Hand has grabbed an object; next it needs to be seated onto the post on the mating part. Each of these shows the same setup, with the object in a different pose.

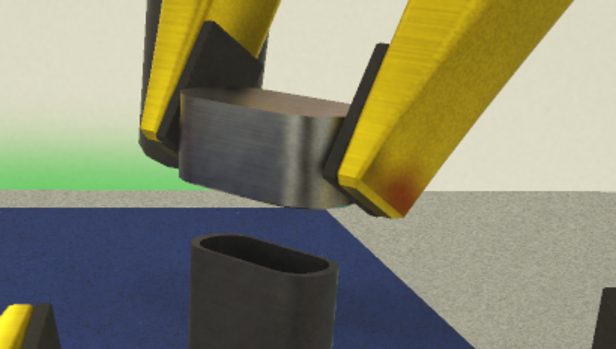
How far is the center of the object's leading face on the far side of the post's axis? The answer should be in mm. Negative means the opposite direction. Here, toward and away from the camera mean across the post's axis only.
0
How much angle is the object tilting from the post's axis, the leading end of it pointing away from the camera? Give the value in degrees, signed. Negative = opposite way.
0
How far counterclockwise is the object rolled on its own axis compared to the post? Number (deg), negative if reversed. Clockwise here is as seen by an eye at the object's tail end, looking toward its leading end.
0
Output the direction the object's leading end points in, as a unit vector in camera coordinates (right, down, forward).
[-0.05, 0.93, 0.37]

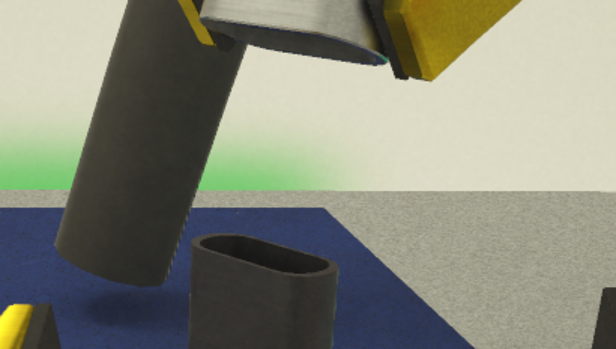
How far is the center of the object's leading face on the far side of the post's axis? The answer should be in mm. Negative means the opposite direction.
2
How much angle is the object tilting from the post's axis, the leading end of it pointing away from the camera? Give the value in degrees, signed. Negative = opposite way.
-15
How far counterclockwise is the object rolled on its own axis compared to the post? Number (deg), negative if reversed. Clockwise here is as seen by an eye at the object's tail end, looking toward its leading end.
3
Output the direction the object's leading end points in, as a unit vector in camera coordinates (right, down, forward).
[-0.26, 0.96, 0.13]
